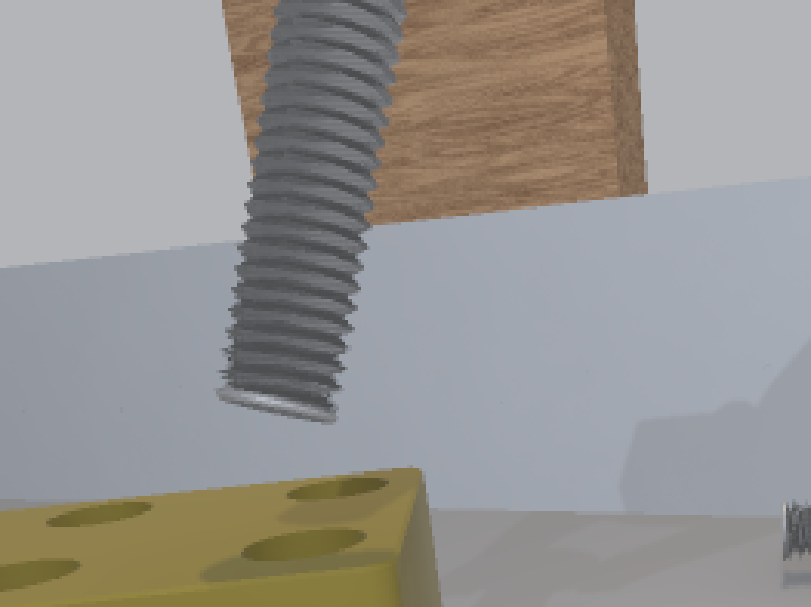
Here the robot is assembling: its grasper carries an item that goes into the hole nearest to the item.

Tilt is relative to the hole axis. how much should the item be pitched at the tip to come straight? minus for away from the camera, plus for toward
-10°
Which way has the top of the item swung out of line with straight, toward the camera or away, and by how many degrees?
Away from the camera, 10°
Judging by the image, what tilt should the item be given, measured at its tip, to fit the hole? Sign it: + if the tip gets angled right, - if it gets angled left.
20°
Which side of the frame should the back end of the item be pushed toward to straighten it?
Left
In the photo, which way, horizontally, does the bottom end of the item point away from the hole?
Left
